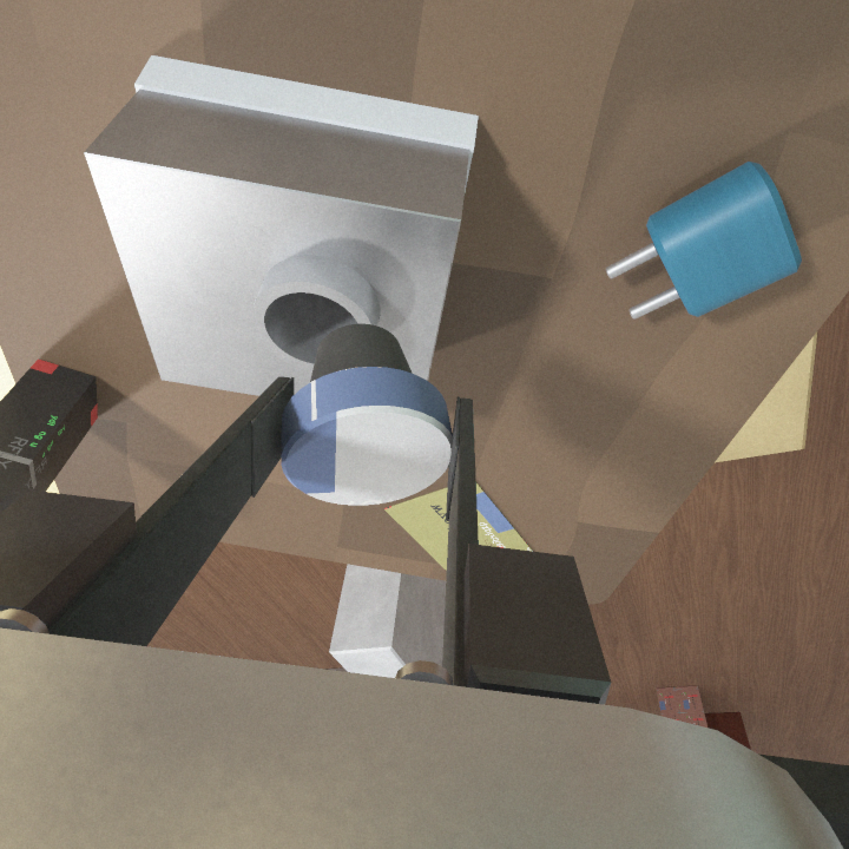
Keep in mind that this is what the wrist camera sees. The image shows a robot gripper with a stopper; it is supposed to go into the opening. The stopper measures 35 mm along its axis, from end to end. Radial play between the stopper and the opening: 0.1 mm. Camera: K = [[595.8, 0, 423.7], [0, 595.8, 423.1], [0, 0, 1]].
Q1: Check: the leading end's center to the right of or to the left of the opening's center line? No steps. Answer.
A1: right

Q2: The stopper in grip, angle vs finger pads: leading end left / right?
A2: left

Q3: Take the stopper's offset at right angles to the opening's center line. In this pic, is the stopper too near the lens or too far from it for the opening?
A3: Too near

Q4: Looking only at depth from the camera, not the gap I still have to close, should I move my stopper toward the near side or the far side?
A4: Toward the far side.

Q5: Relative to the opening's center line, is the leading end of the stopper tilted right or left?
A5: left
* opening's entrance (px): x=313, y=330
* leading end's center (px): x=359, y=354
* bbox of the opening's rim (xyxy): [264, 292, 361, 364]
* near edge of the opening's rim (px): x=321, y=295
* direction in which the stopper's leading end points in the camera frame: [-0.14, -0.79, 0.60]
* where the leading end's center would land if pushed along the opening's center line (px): x=369, y=314
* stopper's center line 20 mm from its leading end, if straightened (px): x=345, y=413
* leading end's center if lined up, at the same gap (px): x=300, y=370
